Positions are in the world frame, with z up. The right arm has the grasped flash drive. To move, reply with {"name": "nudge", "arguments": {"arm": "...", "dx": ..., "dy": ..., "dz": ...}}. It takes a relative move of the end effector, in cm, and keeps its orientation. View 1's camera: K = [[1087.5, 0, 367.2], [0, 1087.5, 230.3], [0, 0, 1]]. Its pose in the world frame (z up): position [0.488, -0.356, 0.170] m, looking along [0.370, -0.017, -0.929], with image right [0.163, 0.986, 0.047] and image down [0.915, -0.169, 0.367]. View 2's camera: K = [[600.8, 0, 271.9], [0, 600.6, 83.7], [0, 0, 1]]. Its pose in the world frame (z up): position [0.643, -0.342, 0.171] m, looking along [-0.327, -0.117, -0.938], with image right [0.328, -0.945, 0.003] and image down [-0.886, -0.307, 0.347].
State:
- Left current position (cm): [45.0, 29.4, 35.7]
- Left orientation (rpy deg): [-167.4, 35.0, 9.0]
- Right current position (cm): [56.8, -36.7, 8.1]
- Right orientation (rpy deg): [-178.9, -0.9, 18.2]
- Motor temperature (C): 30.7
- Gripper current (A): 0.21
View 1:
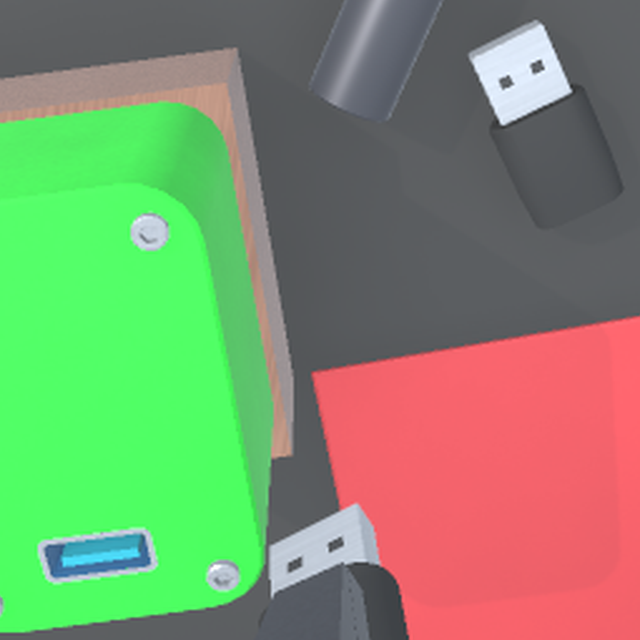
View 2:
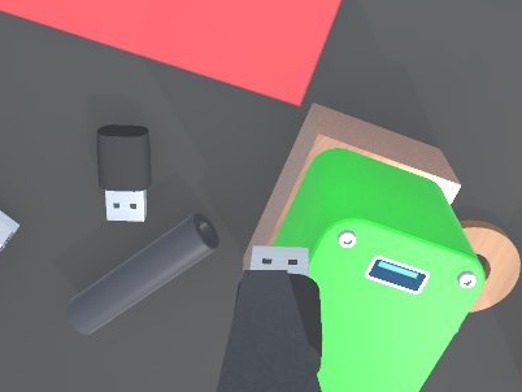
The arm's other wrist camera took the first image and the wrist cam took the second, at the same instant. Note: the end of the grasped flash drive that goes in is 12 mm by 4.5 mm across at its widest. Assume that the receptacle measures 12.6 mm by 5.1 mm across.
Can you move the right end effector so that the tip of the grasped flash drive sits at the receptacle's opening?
{"name": "nudge", "arguments": {"arm": "right", "dx": 0.1, "dy": -2.8, "dz": -0.4}}
